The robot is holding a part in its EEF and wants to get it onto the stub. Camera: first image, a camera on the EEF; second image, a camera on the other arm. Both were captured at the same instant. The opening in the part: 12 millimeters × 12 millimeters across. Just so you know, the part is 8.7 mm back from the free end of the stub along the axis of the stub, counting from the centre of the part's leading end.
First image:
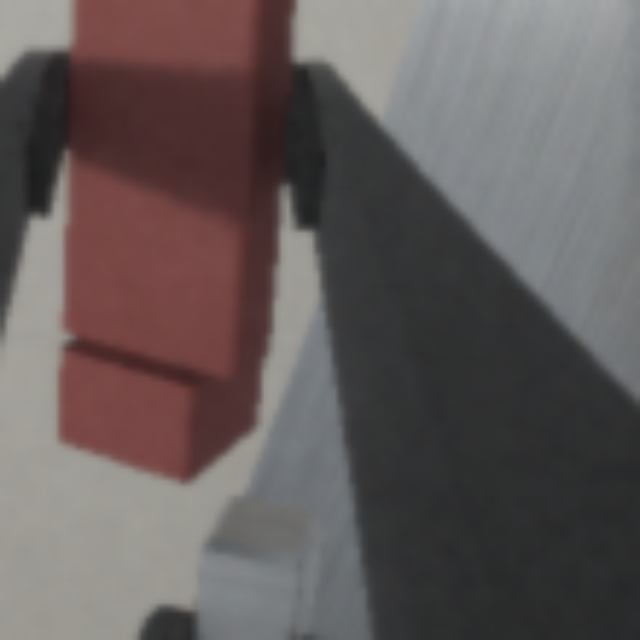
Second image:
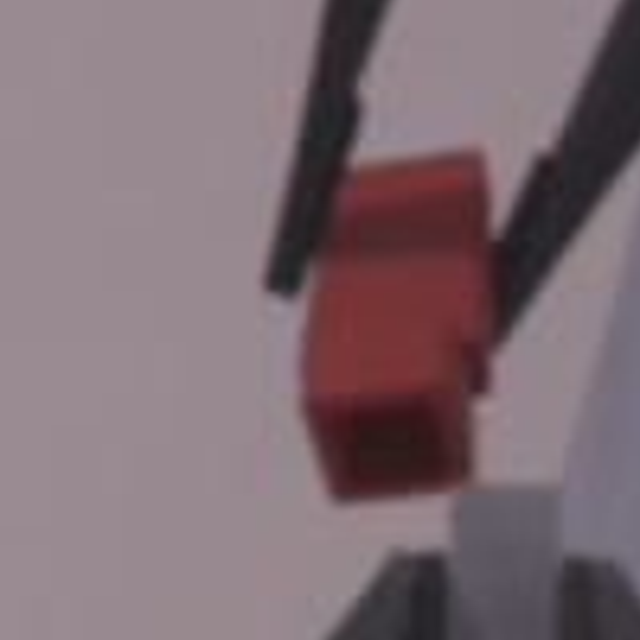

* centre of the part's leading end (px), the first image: (159, 434)
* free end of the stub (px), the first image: (265, 523)
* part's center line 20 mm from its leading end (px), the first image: (169, 266)
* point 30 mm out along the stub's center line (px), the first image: (292, 280)
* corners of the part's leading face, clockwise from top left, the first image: (52, 442), (133, 388), (262, 425), (188, 487)
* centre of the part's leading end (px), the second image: (388, 447)
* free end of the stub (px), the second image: (504, 512)
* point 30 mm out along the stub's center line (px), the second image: (510, 324)
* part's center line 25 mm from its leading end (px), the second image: (400, 308)
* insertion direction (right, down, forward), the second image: [-0.06, 0.71, -0.70]
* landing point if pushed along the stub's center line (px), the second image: (382, 506)
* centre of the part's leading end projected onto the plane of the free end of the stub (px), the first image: (154, 499)
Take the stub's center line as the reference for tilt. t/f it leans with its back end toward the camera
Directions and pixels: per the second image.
false
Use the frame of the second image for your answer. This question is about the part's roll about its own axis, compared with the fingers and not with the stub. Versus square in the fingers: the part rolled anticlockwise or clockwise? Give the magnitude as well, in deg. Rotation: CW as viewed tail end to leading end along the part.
29° clockwise
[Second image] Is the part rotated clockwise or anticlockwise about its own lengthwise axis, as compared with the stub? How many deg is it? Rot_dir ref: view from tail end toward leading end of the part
11° clockwise
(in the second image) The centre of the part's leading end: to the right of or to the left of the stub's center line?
left
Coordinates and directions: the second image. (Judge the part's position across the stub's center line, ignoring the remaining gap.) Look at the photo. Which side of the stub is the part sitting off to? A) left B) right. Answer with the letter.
A
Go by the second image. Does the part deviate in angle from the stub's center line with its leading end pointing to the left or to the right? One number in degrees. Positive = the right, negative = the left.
1
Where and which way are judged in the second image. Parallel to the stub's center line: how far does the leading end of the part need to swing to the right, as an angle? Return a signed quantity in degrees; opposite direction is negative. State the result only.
-1
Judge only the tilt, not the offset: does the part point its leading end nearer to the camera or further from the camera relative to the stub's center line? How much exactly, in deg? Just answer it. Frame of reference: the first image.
3° nearer
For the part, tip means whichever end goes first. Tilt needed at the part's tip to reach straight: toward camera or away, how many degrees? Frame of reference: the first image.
Away, 3°
